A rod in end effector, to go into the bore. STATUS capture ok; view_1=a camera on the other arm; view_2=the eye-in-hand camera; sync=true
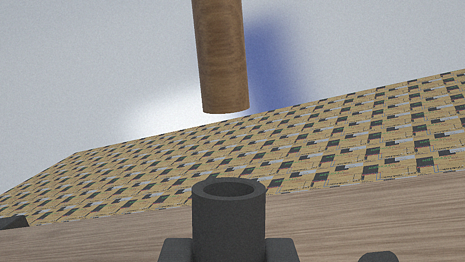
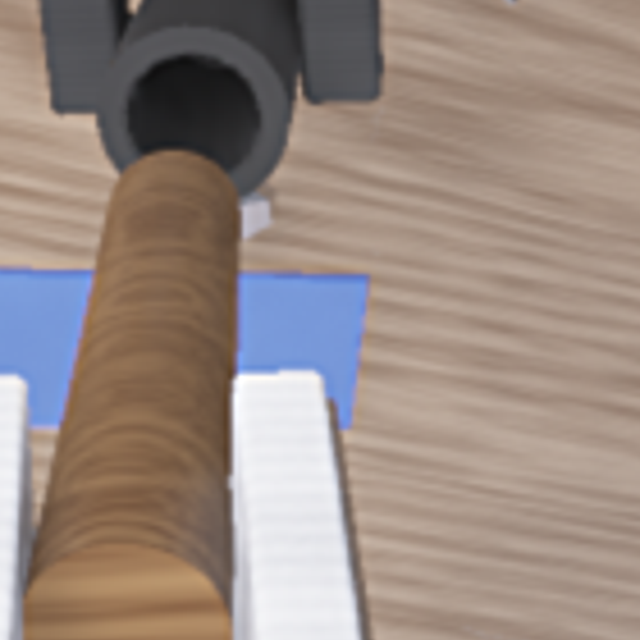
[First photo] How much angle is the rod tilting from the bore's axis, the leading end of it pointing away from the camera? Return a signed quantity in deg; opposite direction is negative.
4

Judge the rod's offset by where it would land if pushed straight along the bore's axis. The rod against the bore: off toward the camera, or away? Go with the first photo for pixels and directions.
away

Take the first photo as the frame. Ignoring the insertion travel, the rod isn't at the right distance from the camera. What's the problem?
It's too far from the camera.

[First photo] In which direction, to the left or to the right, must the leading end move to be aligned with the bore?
right

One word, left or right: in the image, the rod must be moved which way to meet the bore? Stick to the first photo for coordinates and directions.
right

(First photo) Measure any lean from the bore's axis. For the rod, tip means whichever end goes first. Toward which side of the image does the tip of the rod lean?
Right

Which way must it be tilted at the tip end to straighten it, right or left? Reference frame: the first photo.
left
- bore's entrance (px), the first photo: (228, 187)
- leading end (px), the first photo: (226, 108)
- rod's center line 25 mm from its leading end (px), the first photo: (218, 20)
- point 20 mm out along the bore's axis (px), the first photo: (228, 121)
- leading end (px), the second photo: (174, 215)
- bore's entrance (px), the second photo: (192, 120)
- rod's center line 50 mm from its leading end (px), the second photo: (148, 432)
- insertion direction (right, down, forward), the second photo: [0.14, -0.45, 0.88]
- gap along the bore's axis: 0.023 m
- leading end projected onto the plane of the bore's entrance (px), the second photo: (199, 132)
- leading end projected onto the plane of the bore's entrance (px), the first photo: (226, 186)
